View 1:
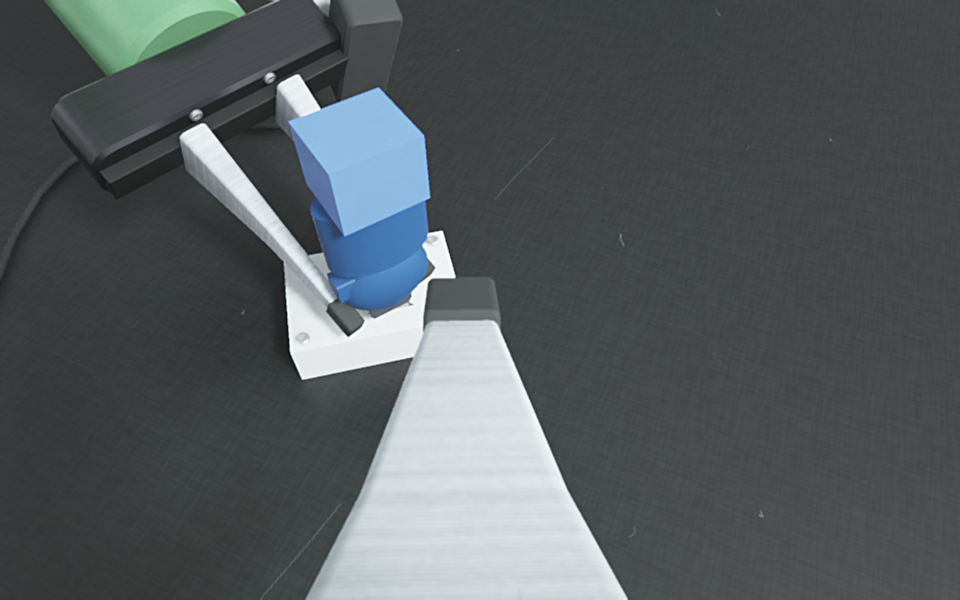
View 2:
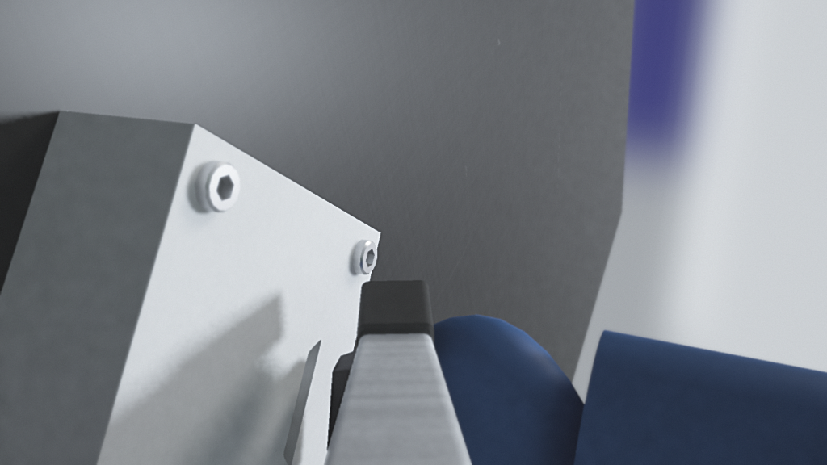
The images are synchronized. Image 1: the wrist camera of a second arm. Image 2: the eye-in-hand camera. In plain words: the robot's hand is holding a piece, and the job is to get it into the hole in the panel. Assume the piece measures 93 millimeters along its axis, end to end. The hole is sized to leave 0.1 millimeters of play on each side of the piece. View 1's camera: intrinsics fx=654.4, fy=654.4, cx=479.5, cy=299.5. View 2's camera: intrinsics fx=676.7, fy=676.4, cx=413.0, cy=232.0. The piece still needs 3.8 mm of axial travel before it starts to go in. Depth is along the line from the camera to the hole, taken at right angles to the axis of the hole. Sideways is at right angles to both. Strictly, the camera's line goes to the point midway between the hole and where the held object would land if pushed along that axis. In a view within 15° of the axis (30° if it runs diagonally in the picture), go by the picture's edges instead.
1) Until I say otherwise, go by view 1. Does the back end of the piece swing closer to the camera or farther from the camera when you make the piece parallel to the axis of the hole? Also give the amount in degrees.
0.1 deg closer
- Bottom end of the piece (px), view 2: [333, 408]
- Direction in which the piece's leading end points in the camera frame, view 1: [0.01, 0.61, 0.79]
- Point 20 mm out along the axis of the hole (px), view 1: [384, 277]
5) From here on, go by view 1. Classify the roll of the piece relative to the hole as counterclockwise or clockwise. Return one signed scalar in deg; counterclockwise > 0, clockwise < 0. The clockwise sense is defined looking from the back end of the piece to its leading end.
19.7
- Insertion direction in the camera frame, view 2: [-0.91, -0.14, 0.39]
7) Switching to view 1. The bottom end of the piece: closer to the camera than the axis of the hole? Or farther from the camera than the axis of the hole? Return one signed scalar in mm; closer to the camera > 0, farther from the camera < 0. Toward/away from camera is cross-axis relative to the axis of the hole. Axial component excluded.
3.8
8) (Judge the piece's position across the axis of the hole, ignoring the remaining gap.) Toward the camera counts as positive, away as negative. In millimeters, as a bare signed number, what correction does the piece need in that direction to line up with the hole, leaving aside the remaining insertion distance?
-3.8
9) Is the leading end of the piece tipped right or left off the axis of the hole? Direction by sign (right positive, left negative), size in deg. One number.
-0.1
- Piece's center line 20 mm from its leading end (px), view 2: [451, 441]
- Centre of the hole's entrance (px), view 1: [390, 306]
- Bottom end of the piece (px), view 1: [390, 308]
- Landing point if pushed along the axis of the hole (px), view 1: [391, 313]
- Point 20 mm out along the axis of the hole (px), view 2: [419, 435]
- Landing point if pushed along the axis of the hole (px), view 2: [313, 402]
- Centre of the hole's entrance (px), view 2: [301, 402]
